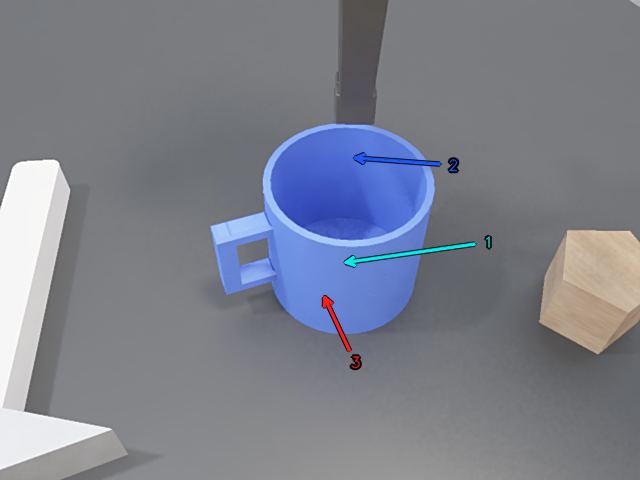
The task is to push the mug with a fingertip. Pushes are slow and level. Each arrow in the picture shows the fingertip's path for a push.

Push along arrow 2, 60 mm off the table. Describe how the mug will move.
It slides, and turns counterclockwise by about 30° (seen from above).
